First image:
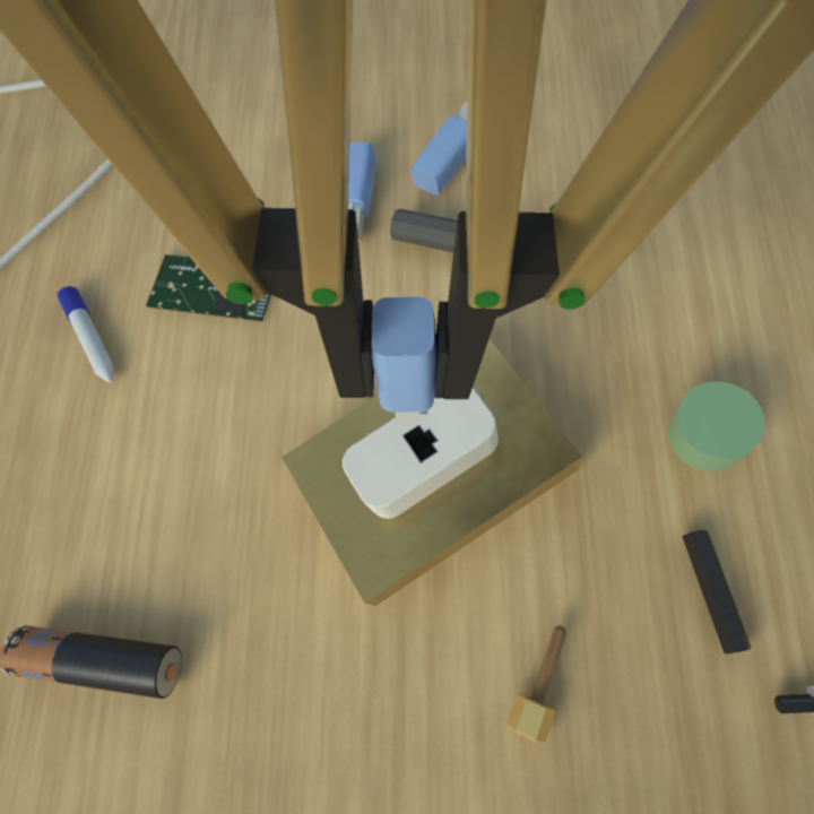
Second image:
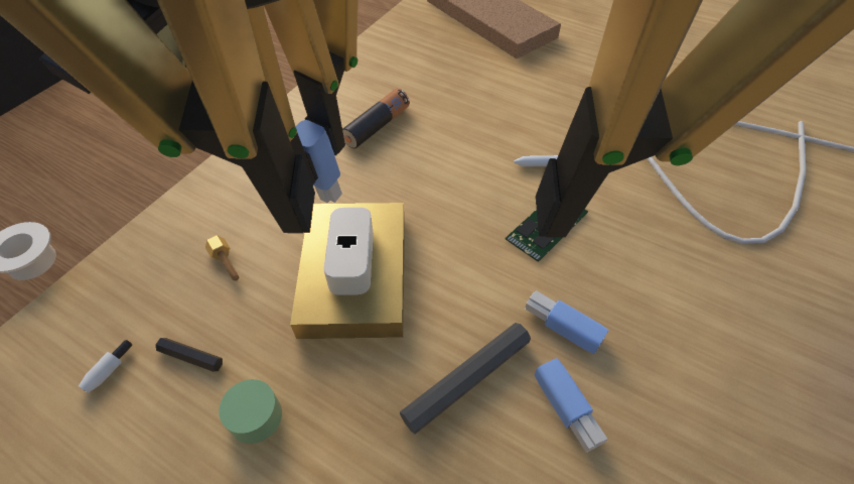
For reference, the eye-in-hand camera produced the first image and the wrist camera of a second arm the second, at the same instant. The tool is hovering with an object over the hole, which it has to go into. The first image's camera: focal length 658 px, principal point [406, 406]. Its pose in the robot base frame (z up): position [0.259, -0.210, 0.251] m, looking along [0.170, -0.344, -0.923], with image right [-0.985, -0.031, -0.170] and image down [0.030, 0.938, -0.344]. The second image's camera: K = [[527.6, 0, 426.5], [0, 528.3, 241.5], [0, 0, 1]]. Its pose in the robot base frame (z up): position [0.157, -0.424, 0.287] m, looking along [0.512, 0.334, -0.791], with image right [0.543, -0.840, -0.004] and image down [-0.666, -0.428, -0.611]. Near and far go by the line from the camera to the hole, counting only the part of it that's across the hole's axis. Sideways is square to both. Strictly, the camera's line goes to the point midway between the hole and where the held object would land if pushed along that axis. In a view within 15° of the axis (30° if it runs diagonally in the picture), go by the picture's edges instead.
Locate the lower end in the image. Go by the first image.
[408, 406]

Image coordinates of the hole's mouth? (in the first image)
[419, 443]

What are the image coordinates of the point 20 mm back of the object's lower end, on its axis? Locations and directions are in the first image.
[406, 378]

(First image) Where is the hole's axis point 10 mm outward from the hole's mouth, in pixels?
[415, 434]

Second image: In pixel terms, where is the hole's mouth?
[346, 240]

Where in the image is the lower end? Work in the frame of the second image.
[330, 194]

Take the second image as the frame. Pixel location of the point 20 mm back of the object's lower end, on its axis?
[321, 171]

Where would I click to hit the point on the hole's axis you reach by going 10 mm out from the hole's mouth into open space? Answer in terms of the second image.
[344, 230]

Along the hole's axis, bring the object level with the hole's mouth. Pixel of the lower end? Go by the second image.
[340, 242]

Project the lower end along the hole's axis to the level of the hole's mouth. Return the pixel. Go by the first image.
[429, 449]

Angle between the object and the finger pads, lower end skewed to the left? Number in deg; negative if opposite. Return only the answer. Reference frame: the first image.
-2

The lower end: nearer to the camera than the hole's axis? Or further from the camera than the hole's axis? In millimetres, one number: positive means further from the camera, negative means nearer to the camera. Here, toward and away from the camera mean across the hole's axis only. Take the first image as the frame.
-3

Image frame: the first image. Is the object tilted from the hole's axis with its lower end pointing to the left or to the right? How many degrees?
8° left

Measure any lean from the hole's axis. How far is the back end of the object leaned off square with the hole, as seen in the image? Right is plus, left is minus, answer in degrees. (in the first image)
8°

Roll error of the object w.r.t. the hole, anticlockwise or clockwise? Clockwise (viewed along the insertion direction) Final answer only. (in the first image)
Clockwise

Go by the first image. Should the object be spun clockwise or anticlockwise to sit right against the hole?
anticlockwise
